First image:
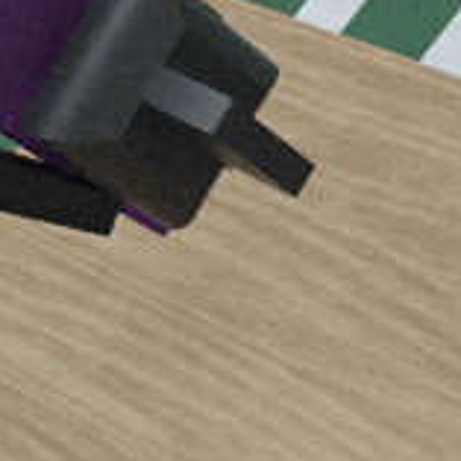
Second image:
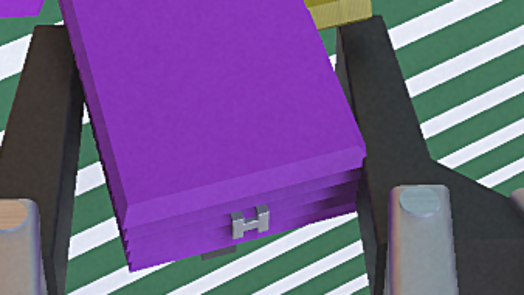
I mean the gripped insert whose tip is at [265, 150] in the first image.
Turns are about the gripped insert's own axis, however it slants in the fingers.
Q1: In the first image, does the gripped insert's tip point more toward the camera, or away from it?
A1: toward
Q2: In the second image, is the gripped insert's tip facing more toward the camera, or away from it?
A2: away
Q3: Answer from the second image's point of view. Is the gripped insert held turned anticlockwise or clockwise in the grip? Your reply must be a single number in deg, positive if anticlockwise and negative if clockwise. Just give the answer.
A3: 14
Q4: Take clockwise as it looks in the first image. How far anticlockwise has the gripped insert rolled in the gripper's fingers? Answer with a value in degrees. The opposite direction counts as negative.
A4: -14
